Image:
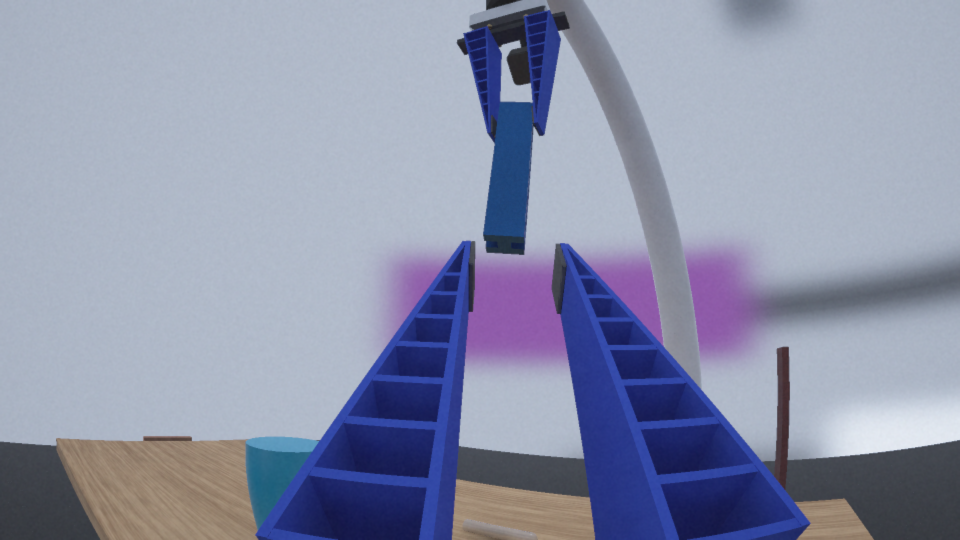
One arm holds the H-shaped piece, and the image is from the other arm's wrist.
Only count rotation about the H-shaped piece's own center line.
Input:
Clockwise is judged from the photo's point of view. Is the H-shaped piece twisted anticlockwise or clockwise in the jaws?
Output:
clockwise

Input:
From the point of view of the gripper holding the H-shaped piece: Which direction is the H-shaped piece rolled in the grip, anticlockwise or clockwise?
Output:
anticlockwise

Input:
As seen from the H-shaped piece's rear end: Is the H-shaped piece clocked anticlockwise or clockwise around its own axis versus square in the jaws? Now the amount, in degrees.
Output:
17 deg anticlockwise
